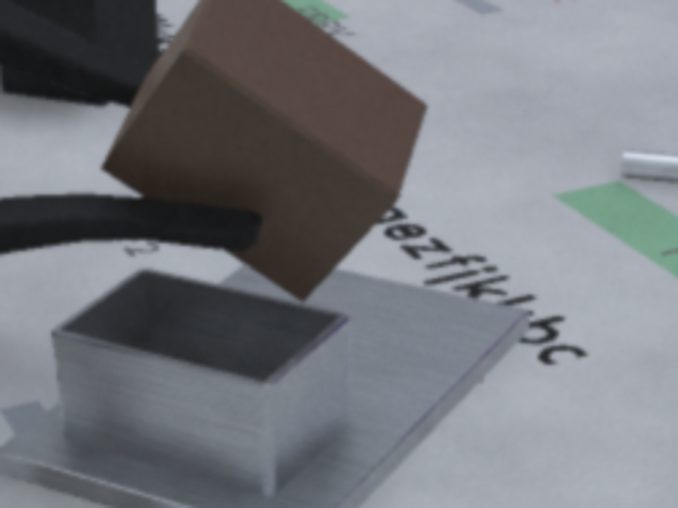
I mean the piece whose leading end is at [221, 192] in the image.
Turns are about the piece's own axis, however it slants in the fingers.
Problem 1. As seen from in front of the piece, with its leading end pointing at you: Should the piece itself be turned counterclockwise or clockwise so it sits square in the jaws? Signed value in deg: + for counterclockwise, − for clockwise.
-2.4

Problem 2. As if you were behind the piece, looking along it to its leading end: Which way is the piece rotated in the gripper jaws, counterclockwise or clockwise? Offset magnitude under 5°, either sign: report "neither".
neither
